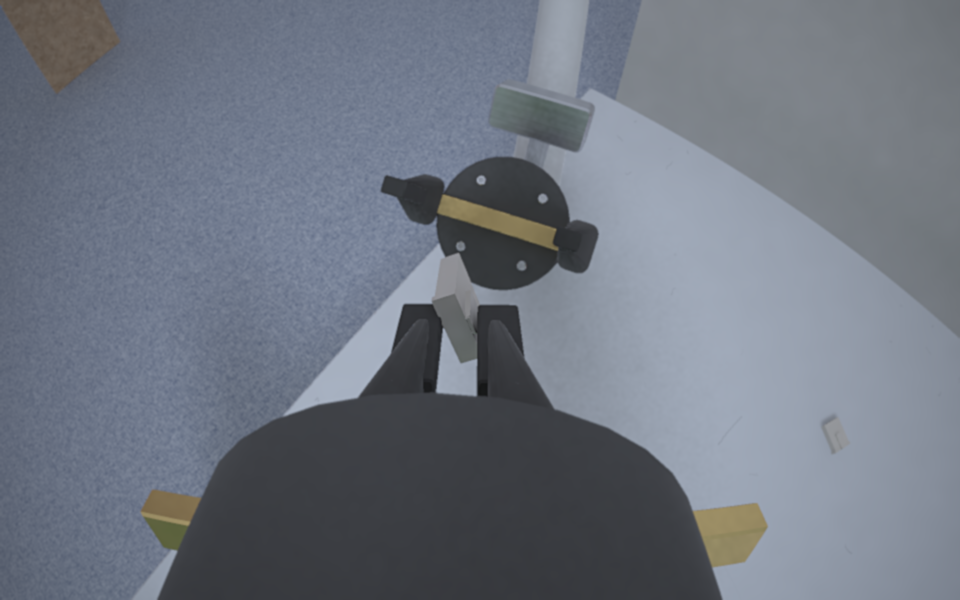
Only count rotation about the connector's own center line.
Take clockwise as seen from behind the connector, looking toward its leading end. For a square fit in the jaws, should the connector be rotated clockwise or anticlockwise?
Clockwise

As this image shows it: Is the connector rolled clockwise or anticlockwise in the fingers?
Anticlockwise

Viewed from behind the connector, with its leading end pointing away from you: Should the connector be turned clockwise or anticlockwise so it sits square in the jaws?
Clockwise

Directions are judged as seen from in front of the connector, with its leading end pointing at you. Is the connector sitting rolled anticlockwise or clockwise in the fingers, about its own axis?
Clockwise
